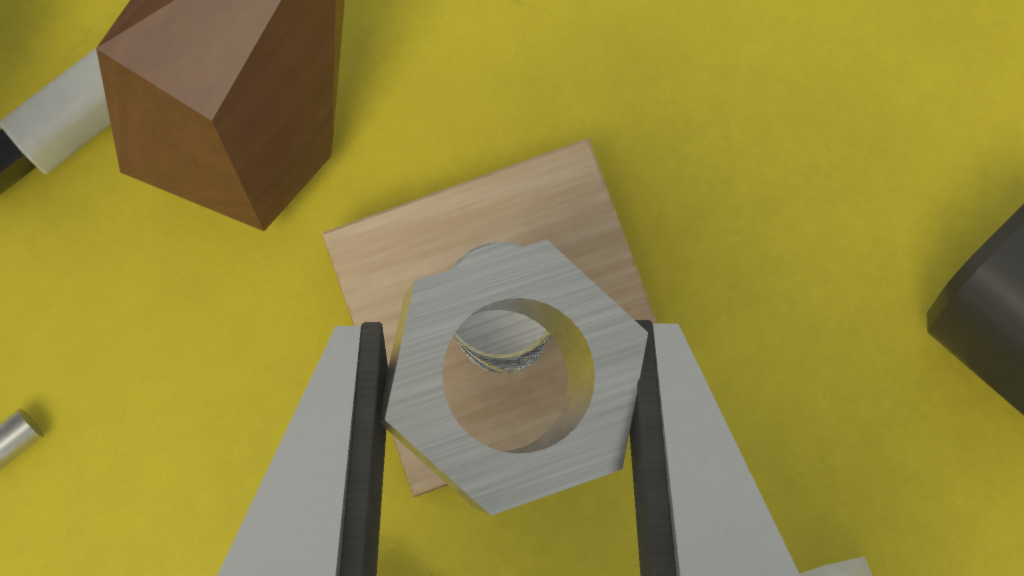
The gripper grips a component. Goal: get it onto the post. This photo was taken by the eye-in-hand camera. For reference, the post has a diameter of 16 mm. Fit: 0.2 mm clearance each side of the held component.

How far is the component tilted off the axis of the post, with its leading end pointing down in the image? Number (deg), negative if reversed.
1

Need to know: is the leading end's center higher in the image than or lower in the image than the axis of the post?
Lower

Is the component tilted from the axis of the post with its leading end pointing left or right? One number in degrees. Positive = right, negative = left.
-10

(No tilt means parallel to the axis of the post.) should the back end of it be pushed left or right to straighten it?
left

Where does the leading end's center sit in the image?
[498, 380]

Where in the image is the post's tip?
[500, 299]

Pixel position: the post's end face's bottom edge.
[500, 354]

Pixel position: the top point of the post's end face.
[500, 244]

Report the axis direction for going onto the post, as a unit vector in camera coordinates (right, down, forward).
[0.00, 0.10, 0.99]

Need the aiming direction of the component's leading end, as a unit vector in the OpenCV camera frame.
[-0.17, 0.11, 0.98]

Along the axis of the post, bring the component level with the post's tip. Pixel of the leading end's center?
[500, 383]

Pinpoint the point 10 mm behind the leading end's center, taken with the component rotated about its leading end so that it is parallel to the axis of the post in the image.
[497, 377]
